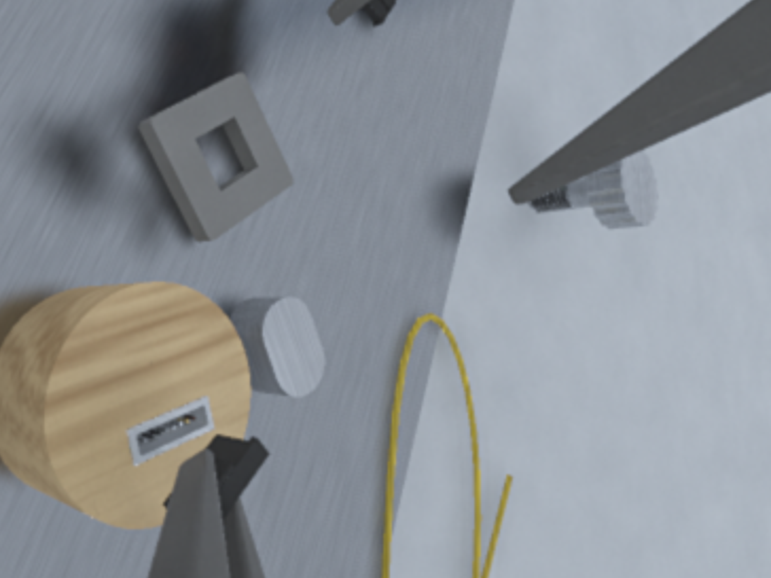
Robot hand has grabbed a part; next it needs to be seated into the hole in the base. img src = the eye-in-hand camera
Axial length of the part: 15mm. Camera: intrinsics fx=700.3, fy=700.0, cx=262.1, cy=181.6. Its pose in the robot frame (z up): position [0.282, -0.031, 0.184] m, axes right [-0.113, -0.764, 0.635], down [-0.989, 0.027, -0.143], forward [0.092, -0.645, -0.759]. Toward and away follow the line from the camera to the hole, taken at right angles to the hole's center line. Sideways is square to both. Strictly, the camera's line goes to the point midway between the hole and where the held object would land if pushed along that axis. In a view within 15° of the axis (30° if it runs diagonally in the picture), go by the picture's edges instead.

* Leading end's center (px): [195, 474]
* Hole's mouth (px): [173, 429]
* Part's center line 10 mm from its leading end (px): [221, 481]
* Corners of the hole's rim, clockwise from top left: [135, 434], [204, 404], [209, 425], [140, 456]
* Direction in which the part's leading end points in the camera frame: [-0.61, 0.16, 0.77]
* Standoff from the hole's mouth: 12 mm
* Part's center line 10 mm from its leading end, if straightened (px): [222, 482]
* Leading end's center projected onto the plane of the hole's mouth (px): [166, 465]
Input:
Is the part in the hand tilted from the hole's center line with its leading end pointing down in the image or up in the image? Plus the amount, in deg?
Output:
0°
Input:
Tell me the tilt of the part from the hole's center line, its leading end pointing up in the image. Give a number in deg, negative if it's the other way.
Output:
0
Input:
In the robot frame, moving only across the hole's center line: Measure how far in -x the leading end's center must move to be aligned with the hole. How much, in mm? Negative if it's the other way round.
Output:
-7
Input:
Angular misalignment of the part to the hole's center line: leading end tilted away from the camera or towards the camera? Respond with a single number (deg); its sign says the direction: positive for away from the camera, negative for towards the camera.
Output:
+2
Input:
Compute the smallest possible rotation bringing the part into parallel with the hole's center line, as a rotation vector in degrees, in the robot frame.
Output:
[1, -1, 0]
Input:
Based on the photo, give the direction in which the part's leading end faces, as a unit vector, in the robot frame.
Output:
[-0.02, -0.02, -1.00]
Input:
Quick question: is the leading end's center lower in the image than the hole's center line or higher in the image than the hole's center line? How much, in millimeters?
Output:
Lower, 8 mm
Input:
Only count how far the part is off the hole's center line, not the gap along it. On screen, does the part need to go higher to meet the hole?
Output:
Yes
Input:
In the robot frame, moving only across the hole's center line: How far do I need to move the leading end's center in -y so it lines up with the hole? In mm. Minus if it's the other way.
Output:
+3
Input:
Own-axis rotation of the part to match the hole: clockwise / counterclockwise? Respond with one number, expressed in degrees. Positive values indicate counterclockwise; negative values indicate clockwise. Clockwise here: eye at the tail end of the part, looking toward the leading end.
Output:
-28
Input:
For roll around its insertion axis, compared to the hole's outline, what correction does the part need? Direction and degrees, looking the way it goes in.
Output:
Clockwise 28°
